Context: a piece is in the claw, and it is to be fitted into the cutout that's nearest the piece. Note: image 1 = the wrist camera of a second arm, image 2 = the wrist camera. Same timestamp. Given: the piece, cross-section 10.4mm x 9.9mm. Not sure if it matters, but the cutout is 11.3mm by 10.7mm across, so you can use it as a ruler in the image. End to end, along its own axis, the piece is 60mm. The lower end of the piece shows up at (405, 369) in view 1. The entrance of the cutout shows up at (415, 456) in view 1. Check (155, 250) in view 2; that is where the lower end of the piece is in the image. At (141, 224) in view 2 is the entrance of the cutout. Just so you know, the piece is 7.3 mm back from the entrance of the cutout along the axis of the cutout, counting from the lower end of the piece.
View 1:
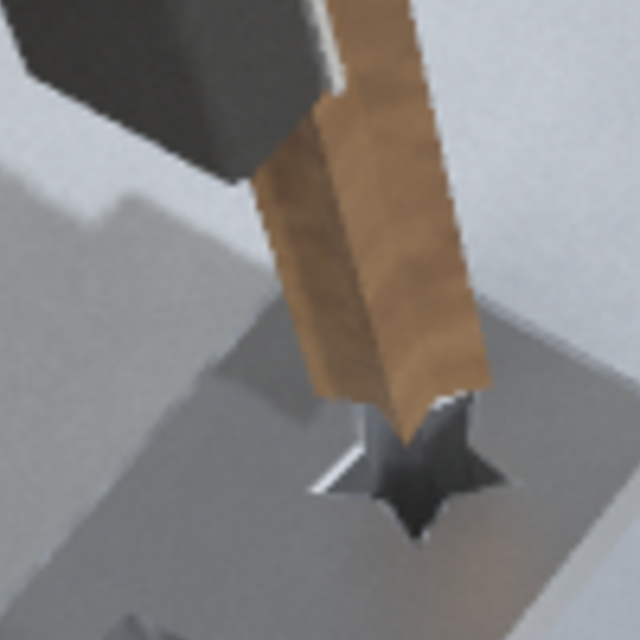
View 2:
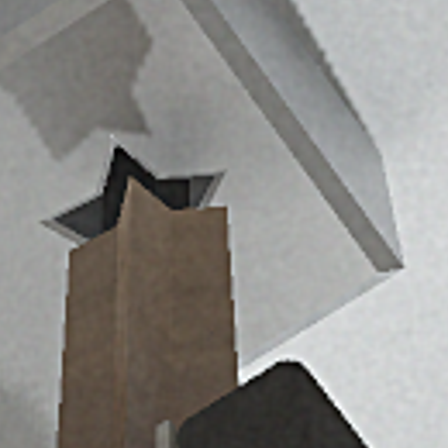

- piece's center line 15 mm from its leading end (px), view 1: (368, 228)
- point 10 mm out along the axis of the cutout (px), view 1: (393, 372)
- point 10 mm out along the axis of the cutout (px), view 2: (140, 293)
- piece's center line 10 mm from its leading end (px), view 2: (156, 324)
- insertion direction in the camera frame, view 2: [-0.05, -0.31, 0.95]
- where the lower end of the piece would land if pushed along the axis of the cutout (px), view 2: (155, 201)
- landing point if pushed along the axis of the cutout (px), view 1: (421, 430)

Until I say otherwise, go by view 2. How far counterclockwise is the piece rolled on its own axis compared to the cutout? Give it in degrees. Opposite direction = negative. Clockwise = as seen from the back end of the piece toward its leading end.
1

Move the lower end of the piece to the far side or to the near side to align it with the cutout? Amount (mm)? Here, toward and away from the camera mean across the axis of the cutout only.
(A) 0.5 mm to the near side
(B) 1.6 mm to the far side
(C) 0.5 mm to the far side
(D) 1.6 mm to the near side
B

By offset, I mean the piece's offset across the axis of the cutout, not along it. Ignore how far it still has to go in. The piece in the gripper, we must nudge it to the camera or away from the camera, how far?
Away from the camera, 1.6 mm.
